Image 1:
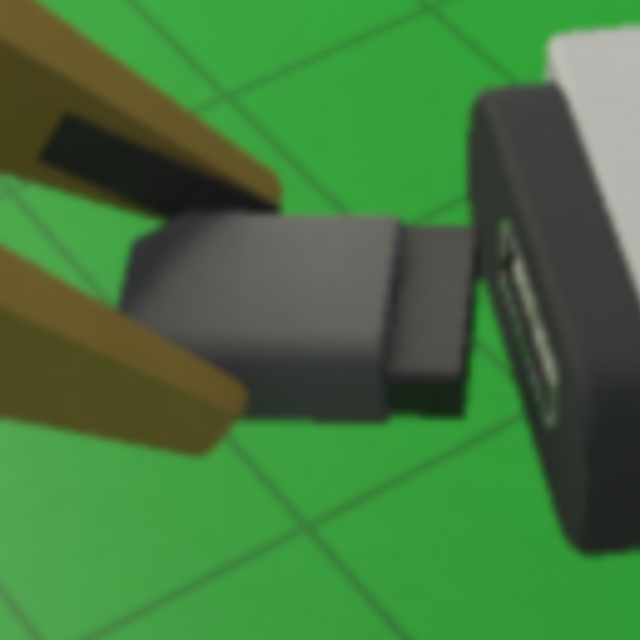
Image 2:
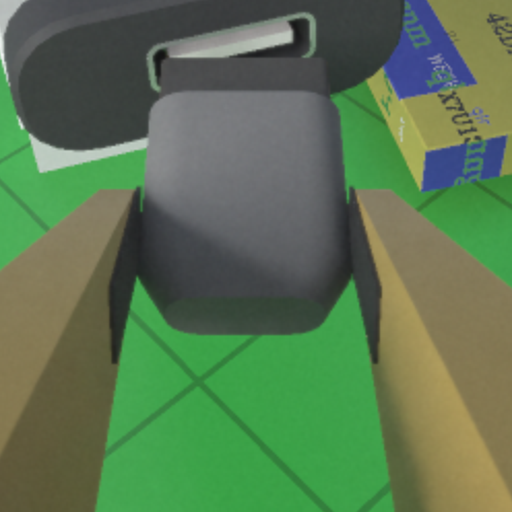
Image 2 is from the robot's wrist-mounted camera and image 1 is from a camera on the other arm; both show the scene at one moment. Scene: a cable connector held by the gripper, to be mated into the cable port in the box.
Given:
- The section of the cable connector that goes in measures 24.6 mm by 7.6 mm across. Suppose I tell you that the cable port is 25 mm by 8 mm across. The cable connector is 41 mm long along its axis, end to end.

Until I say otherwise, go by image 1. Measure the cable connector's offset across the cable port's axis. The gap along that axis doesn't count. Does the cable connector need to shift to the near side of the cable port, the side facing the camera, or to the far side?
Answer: far
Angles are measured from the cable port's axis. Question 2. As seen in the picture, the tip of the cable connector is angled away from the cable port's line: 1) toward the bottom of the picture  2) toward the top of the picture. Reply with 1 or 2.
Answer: 1
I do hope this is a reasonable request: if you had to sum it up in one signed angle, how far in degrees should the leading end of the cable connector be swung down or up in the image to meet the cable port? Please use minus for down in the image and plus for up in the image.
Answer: +7°
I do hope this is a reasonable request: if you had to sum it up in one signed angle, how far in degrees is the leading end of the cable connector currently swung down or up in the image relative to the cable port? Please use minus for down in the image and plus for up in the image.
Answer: -7°
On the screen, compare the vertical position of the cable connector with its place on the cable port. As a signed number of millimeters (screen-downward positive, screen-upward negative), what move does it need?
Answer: +0.7 mm
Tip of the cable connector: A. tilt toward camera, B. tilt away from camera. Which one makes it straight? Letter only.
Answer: B
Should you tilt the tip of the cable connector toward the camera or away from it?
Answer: away
